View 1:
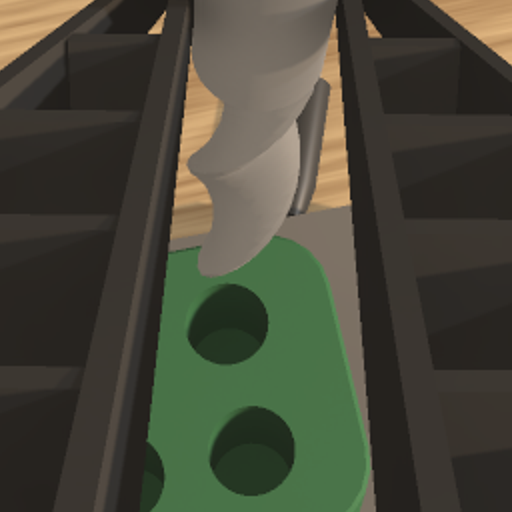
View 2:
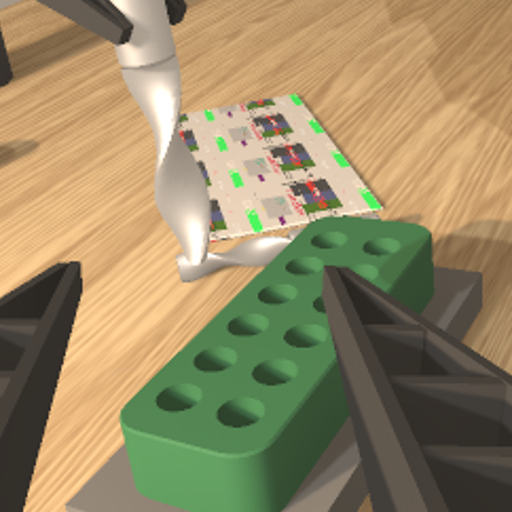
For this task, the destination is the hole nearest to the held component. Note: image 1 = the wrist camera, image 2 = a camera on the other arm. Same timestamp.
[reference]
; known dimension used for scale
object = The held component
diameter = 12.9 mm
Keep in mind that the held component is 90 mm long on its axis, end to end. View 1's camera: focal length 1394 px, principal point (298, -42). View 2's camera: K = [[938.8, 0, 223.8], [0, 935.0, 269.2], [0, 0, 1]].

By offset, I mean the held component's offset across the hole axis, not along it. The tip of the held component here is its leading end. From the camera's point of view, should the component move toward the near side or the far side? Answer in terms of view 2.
Toward the near side.
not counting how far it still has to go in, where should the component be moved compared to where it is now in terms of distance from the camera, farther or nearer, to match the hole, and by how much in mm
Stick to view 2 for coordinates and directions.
nearer, 2 mm
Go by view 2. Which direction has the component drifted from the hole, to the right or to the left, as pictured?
It has drifted to the left.
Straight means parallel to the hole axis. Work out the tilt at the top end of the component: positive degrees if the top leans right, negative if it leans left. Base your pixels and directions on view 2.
-3°
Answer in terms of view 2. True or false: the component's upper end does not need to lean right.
false
